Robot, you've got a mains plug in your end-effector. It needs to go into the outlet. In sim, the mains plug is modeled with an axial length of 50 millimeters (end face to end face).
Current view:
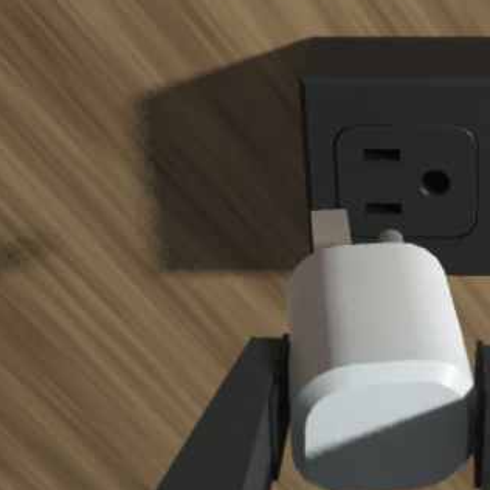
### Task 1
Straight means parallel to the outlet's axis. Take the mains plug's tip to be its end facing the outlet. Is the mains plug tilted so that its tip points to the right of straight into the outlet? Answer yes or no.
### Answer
no

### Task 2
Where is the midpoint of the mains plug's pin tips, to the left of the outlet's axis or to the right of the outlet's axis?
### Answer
left

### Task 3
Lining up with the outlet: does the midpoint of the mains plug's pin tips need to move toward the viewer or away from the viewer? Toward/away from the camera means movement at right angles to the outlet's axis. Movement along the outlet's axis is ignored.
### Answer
away

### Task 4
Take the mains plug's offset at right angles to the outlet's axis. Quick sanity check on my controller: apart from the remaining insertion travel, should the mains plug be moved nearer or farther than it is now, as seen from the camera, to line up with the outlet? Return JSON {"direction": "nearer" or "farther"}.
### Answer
{"direction": "farther"}

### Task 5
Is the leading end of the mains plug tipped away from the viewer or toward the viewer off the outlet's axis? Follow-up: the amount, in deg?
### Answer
away, 2 degrees

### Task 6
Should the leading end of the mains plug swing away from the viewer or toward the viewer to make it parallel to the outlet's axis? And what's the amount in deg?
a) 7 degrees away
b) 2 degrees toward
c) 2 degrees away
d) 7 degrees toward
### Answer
b
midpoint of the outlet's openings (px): (406, 183)
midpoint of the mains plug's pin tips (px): (357, 241)
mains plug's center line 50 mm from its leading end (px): (387, 438)
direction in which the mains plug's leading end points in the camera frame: [-0.14, -0.39, 0.91]

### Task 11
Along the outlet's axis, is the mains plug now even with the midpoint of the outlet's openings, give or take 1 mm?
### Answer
no
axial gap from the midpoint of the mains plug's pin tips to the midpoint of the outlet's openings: 24 mm
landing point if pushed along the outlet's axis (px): (368, 174)
